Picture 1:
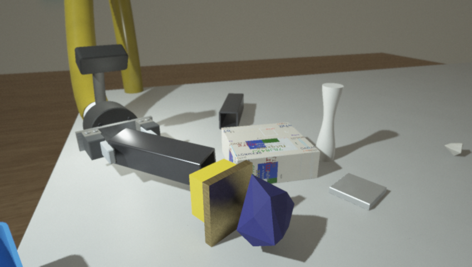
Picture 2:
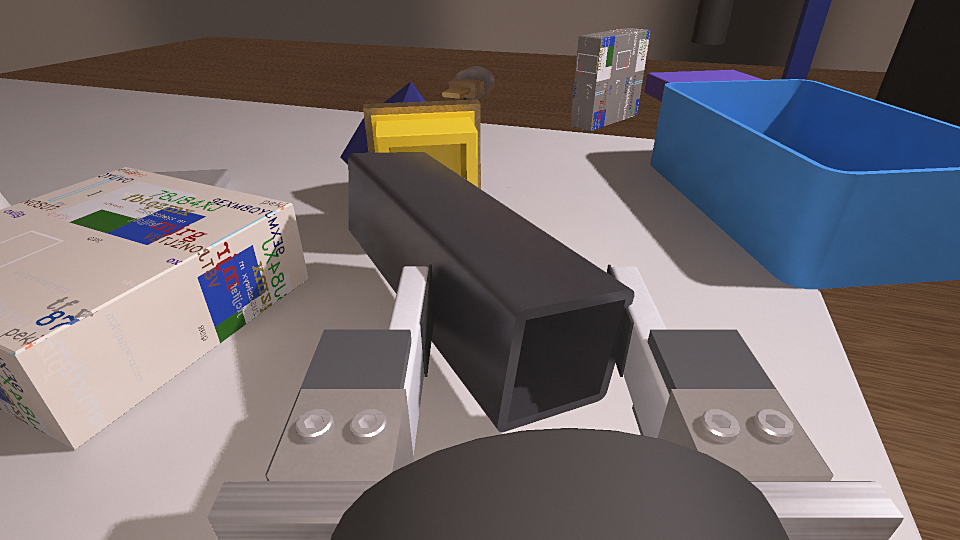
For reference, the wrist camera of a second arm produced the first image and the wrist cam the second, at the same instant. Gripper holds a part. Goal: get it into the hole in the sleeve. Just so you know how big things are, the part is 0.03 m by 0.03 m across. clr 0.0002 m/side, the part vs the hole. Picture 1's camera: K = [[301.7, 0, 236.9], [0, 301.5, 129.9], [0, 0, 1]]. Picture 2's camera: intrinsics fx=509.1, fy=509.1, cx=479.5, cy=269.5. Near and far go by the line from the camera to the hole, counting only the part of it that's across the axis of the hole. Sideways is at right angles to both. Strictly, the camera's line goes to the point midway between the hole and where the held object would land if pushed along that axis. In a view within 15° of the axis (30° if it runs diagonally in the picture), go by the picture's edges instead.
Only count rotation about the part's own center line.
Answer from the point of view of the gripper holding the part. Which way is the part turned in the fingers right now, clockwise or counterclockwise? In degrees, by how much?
7.4 deg clockwise
